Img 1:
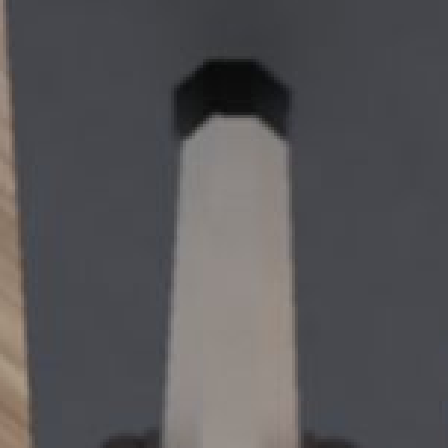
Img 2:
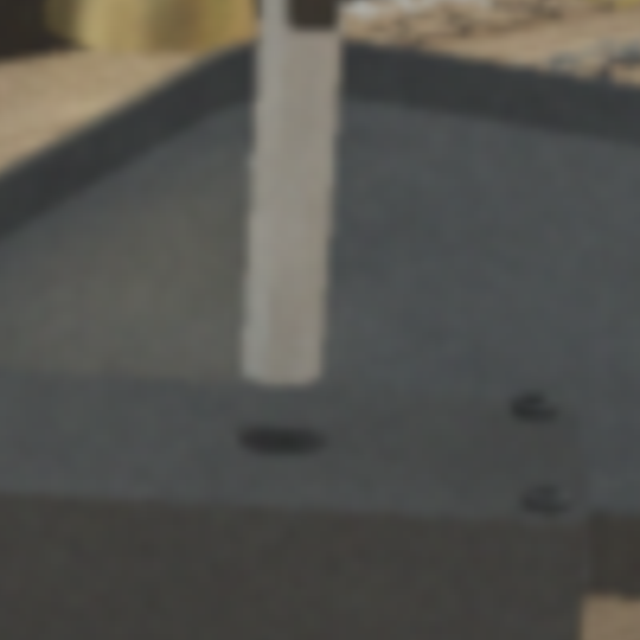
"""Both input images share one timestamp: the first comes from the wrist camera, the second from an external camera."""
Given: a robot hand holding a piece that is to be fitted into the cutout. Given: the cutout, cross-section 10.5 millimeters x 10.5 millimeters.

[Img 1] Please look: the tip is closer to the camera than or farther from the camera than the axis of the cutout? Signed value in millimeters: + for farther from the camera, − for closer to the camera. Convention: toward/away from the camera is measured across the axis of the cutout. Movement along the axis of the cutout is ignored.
0.4
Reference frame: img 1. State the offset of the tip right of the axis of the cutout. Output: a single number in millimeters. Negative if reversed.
0.4
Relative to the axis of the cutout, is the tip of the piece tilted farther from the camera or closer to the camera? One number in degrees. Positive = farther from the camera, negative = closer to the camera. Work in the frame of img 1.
0
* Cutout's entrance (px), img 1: (231, 113)
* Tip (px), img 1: (234, 163)
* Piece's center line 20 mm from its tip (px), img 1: (232, 288)
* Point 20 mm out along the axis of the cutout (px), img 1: (228, 226)
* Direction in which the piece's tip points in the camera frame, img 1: [0.00, -0.58, 0.82]
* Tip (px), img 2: (280, 371)
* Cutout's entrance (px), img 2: (280, 438)
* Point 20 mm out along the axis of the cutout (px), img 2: (290, 278)
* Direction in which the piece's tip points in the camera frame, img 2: [-0.05, 0.90, 0.42]
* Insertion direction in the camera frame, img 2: [-0.05, 0.90, 0.42]
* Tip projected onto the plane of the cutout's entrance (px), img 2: (276, 439)
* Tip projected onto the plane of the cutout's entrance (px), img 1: (235, 118)
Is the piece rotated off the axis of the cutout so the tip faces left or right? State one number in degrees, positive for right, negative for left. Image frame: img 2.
0
